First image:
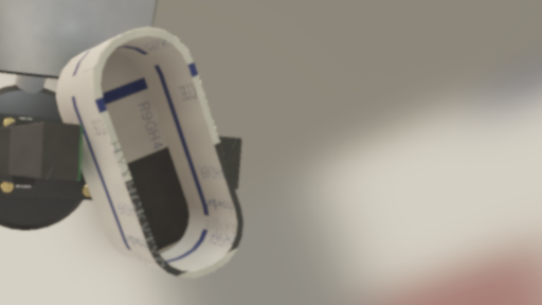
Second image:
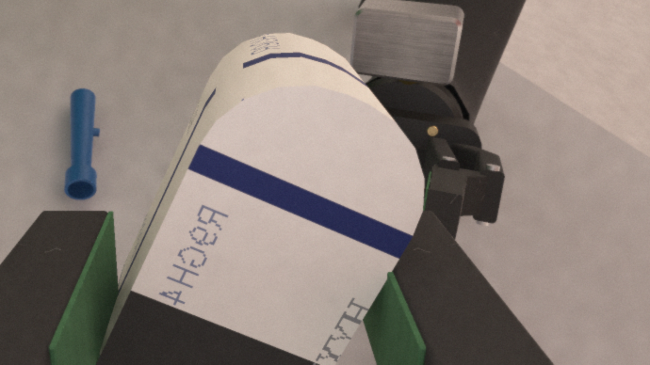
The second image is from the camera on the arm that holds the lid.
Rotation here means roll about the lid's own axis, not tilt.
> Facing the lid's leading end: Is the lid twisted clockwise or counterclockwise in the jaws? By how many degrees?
24.7 deg counterclockwise
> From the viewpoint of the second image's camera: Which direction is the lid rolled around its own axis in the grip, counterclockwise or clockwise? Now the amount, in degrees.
24.7 deg clockwise
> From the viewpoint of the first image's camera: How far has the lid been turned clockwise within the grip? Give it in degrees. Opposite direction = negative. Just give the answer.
-24.7
